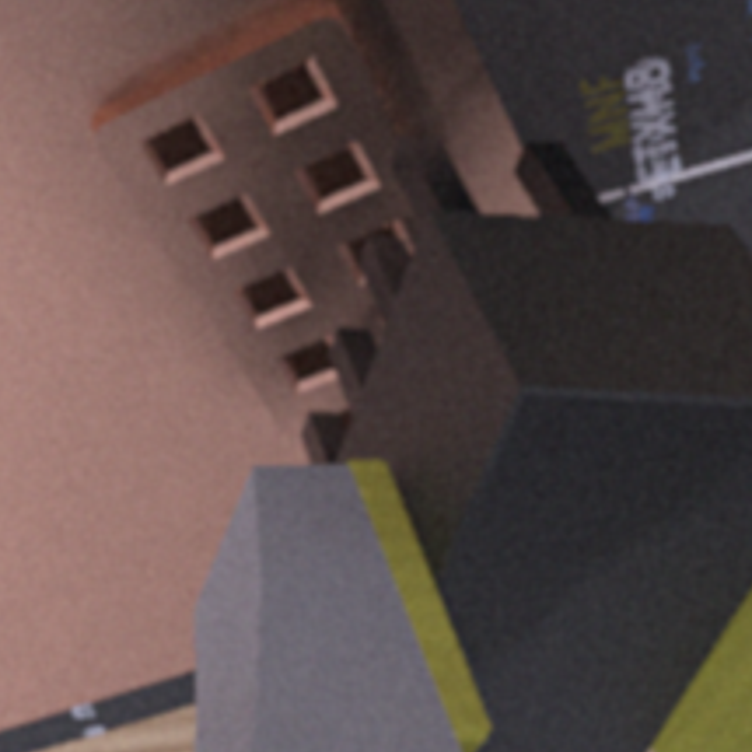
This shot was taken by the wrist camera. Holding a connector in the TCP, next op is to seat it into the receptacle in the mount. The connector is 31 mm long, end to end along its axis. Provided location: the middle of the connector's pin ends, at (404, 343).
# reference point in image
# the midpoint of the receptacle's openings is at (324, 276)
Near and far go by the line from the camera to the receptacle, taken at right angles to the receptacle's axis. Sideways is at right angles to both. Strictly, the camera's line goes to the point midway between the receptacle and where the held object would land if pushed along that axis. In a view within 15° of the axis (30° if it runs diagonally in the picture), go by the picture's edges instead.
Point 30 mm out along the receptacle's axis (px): (422, 588)
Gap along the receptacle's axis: 4 mm
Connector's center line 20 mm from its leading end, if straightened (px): (477, 549)
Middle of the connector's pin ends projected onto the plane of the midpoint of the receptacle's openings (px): (391, 306)
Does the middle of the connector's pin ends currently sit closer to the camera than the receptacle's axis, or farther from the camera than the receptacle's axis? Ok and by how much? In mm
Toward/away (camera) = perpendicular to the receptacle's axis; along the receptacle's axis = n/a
5 mm farther
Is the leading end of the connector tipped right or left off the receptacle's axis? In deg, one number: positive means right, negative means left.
-3
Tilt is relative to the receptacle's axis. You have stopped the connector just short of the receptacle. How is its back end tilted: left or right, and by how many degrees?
Right, 3°
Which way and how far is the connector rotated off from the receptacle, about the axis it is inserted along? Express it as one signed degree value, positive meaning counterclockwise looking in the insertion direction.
-36°
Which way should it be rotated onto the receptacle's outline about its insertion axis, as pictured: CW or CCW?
CCW
